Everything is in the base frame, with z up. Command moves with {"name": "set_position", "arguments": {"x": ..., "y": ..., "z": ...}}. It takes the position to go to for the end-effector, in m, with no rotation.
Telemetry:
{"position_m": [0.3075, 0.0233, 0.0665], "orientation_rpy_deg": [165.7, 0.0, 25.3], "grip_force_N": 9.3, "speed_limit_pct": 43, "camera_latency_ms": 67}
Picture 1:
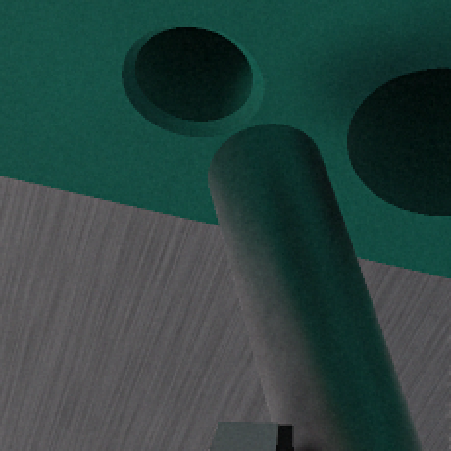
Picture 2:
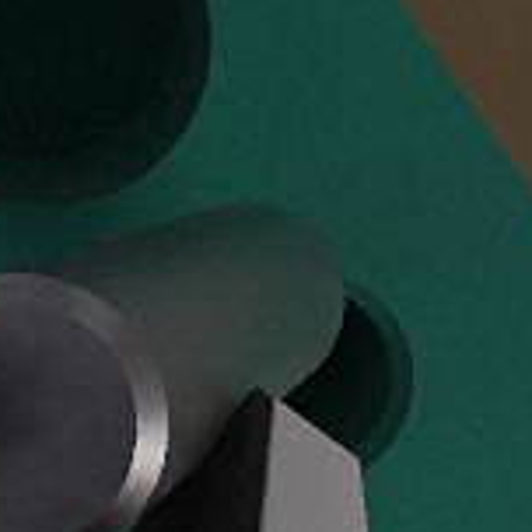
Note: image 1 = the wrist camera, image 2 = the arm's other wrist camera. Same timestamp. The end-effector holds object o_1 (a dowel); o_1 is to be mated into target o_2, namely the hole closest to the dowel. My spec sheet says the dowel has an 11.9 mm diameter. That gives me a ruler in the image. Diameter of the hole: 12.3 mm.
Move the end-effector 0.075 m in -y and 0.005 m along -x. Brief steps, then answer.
Now at [0.3075, 0.0233, 0.0665]
Move by [-0.0050, -0.0750, 0.0000]
x: 0.3075 - 0.0050 = 0.3025
y: 0.0233 - 0.0750 = -0.0517
z: 0.0665 + 0.0000 = 0.0665
Answer: {"name": "set_position", "arguments": {"x": 0.3025, "y": -0.0517, "z": 0.0665}}
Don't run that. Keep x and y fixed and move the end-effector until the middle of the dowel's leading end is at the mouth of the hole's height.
{"name": "set_position", "arguments": {"x": 0.3075, "y": 0.0233, "z": 0.0576}}
